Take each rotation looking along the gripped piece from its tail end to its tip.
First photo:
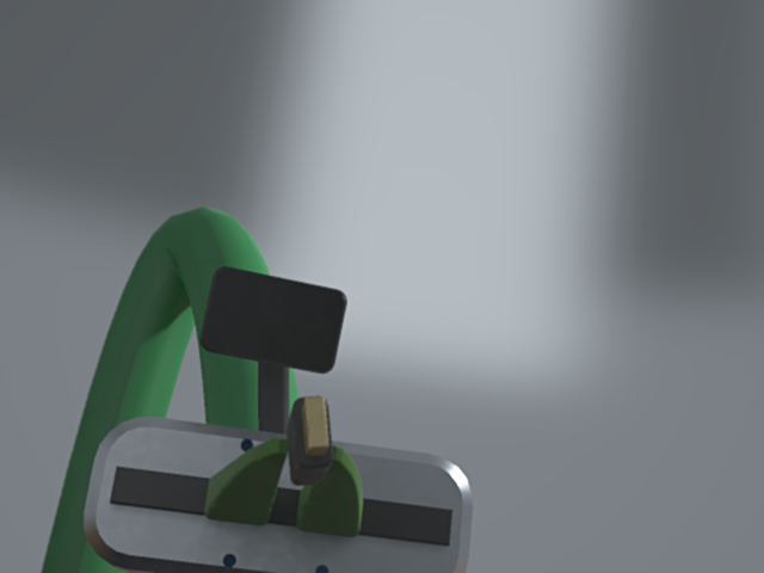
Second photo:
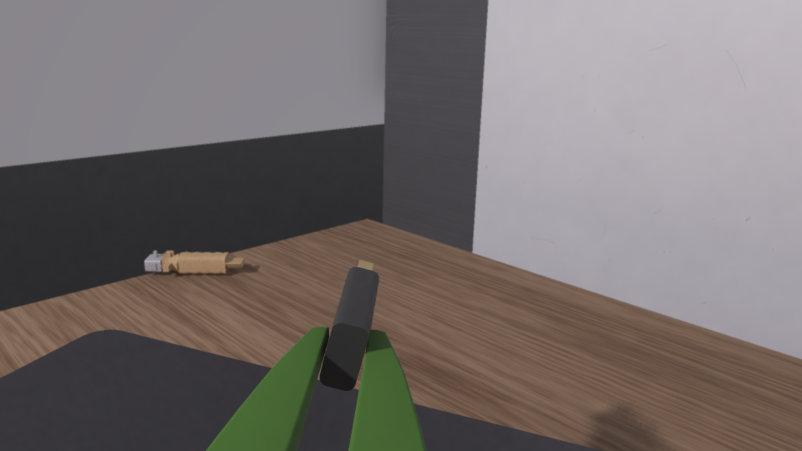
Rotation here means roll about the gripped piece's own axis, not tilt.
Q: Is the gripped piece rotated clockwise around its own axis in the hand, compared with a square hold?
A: Yes
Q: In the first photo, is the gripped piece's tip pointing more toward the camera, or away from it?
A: Toward
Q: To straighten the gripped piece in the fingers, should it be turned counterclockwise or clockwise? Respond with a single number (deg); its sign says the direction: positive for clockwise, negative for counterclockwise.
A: -12
